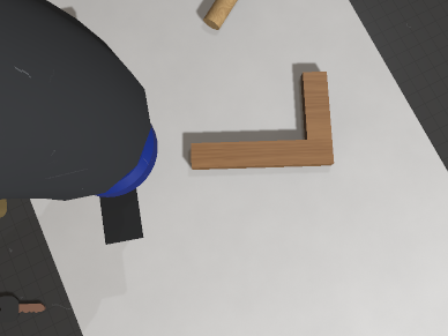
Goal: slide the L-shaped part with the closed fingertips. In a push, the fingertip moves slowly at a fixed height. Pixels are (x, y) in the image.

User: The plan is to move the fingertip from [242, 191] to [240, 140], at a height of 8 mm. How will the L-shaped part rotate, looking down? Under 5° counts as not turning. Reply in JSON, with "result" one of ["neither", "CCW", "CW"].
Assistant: {"result": "CW"}
